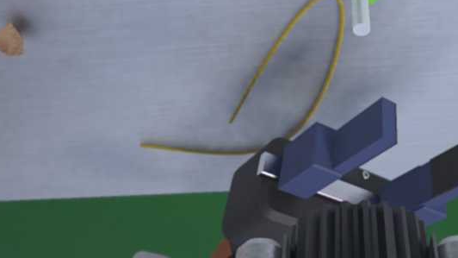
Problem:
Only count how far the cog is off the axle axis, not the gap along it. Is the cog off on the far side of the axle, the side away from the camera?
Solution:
No
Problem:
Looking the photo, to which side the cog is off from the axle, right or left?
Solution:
Left
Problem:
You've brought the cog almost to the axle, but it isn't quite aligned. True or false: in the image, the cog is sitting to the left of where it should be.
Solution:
True
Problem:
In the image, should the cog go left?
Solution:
No
